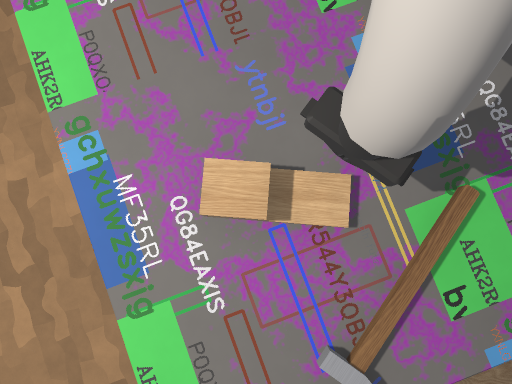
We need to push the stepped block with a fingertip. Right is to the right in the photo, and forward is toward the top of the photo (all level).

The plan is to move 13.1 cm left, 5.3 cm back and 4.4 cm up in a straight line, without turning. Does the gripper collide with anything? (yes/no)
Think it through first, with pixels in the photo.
Path of the gripper's tip: (342, 154) to (225, 197)
Height above the table: 0.8 cm to 5.2 cm
After 7.9 cm, a finger hits the stepped block at (270, 173).
Answer: yes
